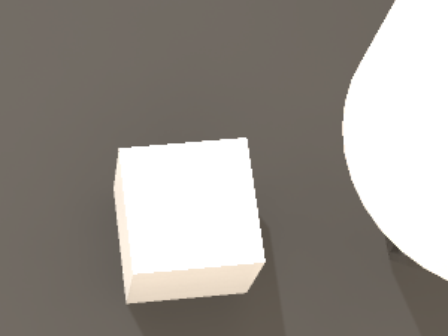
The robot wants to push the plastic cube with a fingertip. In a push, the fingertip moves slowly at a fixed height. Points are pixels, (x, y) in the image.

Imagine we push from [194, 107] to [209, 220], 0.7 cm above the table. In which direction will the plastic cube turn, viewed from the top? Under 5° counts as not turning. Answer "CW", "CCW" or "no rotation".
CW
